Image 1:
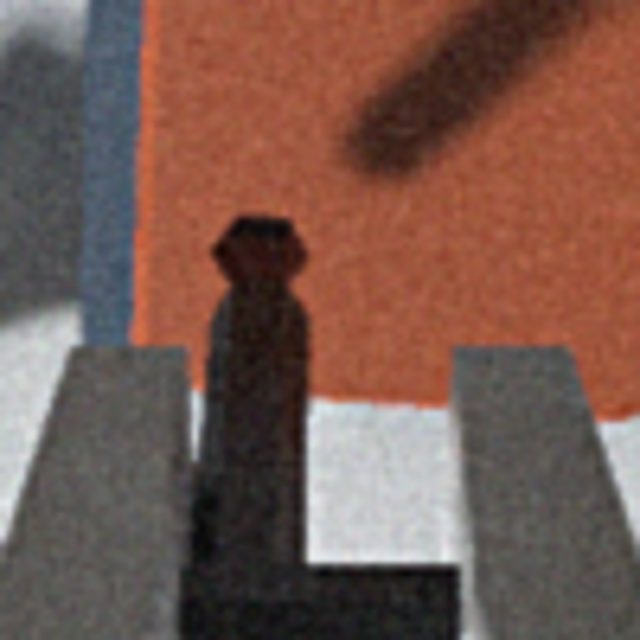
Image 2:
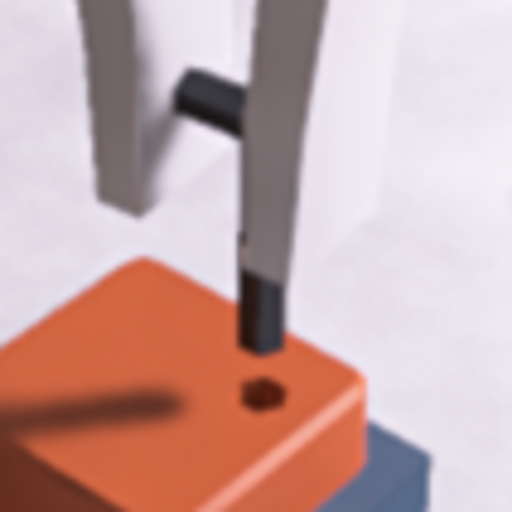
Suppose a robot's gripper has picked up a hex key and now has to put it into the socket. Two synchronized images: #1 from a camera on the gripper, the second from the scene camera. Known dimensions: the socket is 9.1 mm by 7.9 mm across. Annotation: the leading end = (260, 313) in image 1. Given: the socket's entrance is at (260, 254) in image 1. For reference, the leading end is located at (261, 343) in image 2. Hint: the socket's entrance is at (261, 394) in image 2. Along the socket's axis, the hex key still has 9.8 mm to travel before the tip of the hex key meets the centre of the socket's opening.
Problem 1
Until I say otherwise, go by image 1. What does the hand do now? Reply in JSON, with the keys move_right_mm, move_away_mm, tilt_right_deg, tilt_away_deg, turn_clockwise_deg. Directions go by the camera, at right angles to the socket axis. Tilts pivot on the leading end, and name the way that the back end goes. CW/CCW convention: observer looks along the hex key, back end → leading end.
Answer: {"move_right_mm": -0.2, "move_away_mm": 0.0, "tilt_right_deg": 0, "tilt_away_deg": 1, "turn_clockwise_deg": 5}

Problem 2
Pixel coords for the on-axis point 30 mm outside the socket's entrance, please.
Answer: (251, 451)

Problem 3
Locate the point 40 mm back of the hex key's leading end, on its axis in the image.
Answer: (244, 618)

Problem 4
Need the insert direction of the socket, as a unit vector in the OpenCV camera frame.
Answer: [0.00, -0.61, 0.80]

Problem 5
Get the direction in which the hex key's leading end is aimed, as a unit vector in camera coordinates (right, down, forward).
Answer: [0.00, -0.60, 0.80]

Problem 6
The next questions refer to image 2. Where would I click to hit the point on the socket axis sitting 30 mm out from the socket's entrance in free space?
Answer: (264, 236)

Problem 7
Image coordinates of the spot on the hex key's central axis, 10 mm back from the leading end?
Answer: (262, 290)

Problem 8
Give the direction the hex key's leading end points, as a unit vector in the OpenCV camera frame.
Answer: [-0.03, 0.89, 0.46]

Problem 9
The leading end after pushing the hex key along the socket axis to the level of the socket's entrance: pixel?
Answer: (260, 393)

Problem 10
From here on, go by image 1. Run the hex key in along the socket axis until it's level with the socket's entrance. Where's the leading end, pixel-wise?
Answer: (262, 255)
